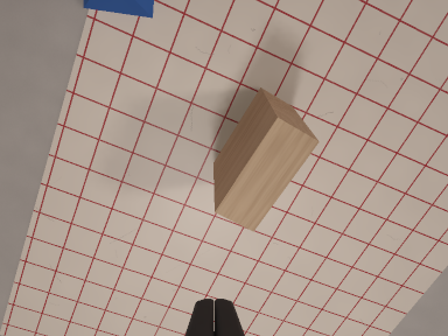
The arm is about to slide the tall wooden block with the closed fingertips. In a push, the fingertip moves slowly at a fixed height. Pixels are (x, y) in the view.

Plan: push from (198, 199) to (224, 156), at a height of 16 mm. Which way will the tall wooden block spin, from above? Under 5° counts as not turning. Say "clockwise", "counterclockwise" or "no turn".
clockwise
